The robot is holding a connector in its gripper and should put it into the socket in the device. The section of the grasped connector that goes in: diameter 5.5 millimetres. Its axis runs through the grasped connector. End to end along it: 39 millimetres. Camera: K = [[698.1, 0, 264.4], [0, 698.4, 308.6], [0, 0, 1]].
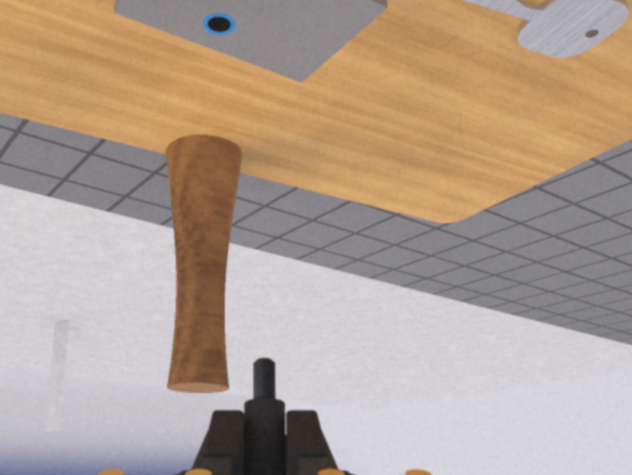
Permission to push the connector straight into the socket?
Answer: No. Tilt the connector's rear end 8° farther from the camera, pivoting on its leading end. Shift the connector 12 mm left and 16 mm closer to the camera. Then slide it straight in.
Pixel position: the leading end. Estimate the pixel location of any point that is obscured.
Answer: (264, 360)
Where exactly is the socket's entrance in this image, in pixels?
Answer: (219, 24)
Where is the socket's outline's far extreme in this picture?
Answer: (219, 32)
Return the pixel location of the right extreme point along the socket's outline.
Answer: (231, 24)
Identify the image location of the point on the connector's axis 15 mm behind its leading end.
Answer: (264, 419)
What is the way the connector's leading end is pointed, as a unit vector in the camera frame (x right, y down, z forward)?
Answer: [-0.01, -0.92, 0.40]
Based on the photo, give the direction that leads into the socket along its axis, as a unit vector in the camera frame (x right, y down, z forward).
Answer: [0.00, -0.96, 0.27]
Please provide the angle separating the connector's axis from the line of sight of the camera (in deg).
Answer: 71
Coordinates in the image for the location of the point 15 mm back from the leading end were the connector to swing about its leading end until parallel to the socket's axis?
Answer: (264, 421)
